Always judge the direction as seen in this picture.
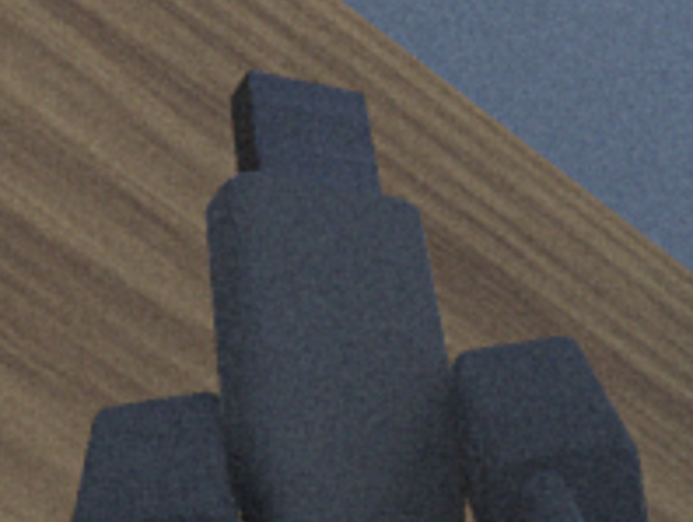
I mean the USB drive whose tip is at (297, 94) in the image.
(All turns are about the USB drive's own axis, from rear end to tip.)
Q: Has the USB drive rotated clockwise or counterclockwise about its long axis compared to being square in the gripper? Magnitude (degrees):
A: 29.4 degrees clockwise
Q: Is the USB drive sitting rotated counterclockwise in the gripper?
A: no
